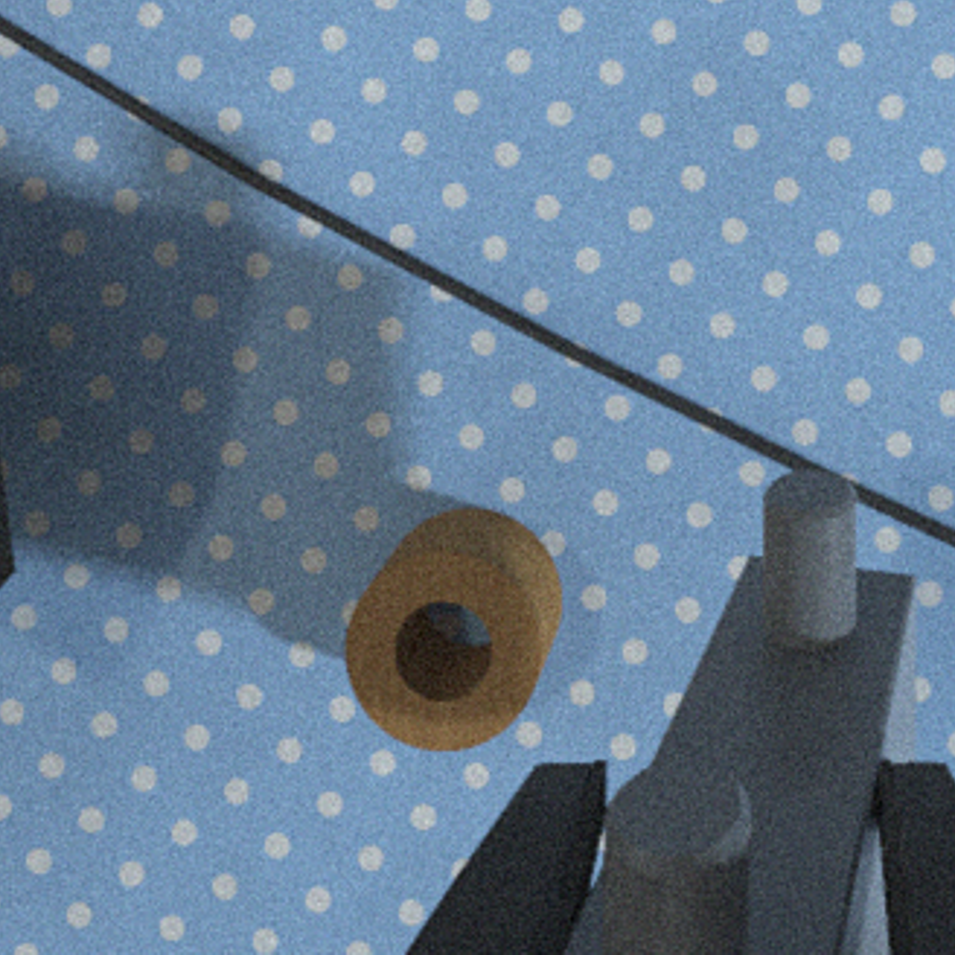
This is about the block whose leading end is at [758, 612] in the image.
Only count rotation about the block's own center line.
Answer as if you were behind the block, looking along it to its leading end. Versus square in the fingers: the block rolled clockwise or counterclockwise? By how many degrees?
counterclockwise, 12 deg
